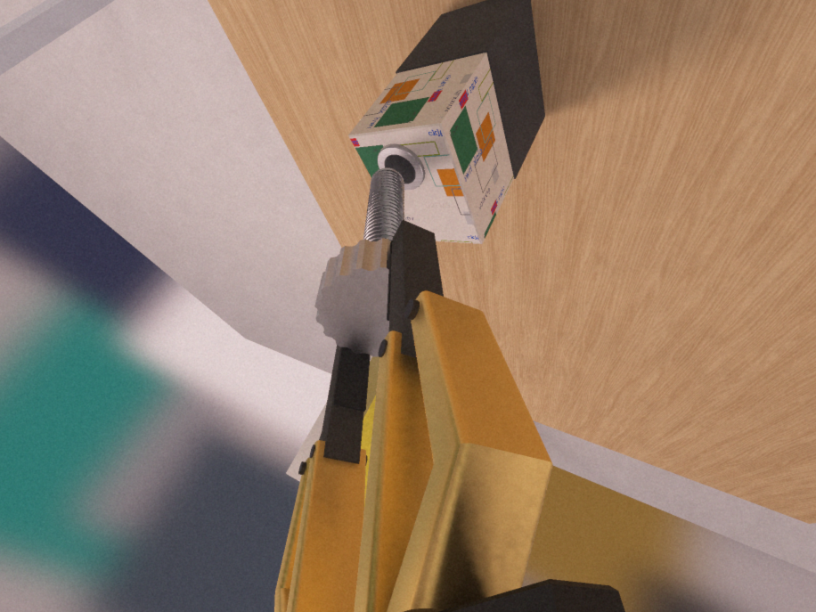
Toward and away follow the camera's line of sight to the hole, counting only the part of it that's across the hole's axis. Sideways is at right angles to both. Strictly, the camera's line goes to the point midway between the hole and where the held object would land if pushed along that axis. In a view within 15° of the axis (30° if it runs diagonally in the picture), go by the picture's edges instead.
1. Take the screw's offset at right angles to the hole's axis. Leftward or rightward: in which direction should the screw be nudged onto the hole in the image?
Rightward

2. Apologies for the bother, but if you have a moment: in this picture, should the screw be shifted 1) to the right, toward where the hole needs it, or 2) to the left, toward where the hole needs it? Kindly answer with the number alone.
1

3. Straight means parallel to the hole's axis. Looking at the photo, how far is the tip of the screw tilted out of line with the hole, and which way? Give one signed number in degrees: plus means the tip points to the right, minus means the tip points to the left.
-13.2°

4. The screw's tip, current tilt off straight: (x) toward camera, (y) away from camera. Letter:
y
